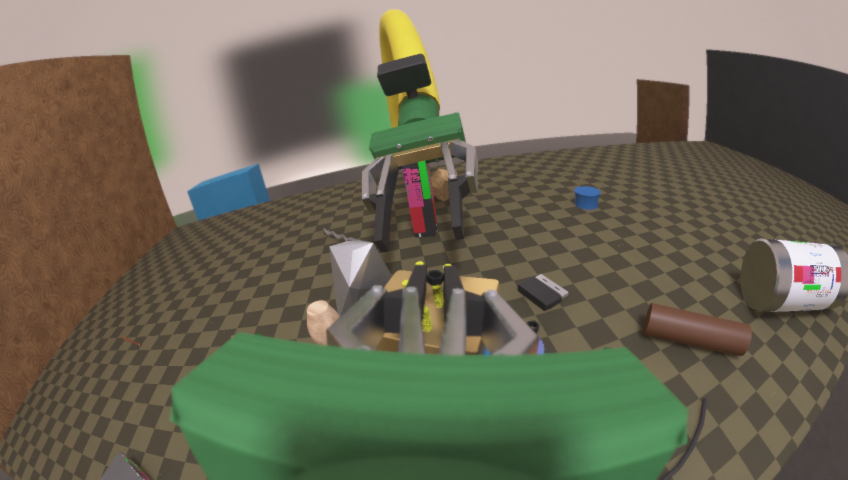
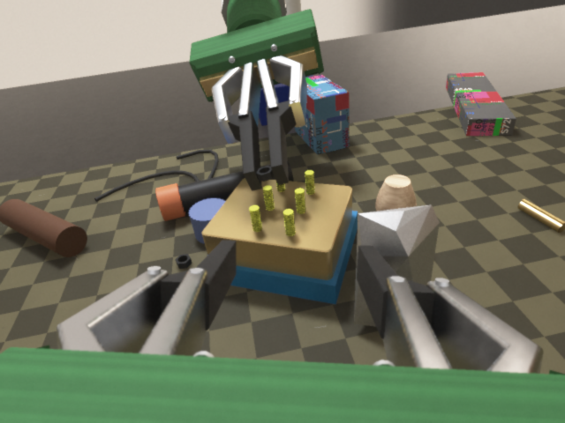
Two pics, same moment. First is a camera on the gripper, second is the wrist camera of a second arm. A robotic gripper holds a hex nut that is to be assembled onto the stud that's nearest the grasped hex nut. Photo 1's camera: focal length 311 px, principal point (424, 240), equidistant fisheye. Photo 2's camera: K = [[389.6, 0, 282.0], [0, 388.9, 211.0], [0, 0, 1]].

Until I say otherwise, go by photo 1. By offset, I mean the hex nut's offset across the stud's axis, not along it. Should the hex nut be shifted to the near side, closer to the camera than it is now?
No
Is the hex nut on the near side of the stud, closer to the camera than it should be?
Yes
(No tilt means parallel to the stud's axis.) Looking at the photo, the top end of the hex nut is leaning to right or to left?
right
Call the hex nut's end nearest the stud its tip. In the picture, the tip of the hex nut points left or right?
left
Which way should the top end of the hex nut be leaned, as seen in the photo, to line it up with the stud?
Left
